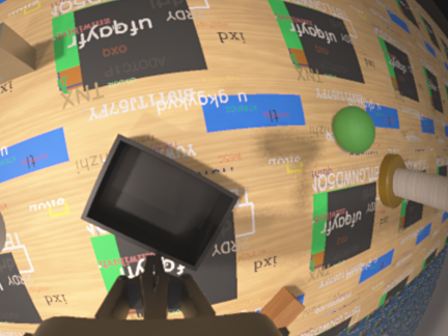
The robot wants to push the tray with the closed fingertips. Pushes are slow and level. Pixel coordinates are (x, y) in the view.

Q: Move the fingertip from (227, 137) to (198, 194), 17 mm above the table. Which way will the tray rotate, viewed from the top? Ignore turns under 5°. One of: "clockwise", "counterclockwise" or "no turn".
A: clockwise
